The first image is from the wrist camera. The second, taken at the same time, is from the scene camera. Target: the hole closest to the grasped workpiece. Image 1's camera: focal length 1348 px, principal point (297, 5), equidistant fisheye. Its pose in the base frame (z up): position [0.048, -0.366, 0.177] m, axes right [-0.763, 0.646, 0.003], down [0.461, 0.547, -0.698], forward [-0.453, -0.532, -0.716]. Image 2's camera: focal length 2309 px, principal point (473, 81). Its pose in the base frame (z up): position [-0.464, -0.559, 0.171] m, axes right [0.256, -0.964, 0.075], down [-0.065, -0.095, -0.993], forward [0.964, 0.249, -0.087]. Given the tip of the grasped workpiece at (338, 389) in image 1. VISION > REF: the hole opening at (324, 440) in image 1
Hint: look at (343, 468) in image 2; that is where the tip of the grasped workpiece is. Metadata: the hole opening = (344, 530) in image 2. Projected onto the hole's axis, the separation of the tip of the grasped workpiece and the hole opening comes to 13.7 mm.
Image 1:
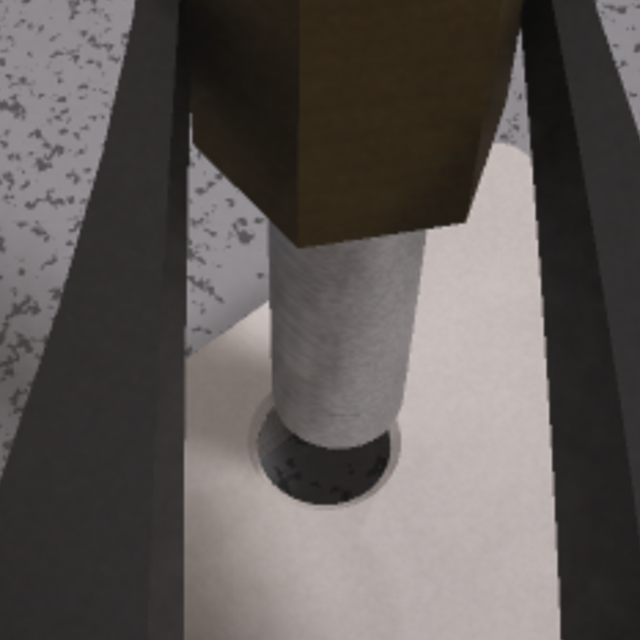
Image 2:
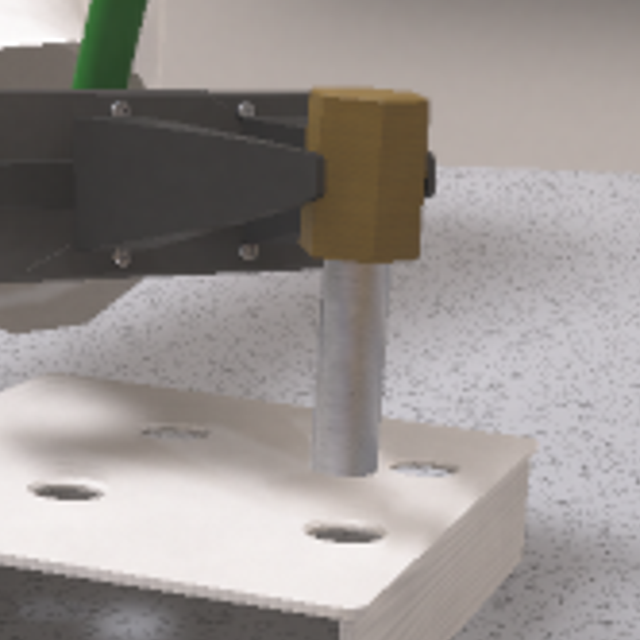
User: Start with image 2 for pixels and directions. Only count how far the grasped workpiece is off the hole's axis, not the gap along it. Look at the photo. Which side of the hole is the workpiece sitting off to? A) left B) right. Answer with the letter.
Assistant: A
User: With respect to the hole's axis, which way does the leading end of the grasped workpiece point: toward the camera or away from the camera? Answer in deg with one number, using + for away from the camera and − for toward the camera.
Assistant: 0
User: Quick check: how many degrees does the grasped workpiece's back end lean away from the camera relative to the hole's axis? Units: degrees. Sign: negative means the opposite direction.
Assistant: 0
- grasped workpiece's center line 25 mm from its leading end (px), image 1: (345, 266)
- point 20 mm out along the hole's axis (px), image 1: (327, 358)
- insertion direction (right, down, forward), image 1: [0.00, 0.70, 0.72]
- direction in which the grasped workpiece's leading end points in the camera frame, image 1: [0.00, 0.70, 0.72]
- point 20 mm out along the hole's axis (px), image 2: (351, 438)
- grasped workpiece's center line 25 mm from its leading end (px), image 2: (351, 352)
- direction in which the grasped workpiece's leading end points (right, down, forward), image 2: [-0.08, 0.99, 0.09]
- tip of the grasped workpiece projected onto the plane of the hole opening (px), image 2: (338, 530)
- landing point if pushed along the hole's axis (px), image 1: (334, 442)
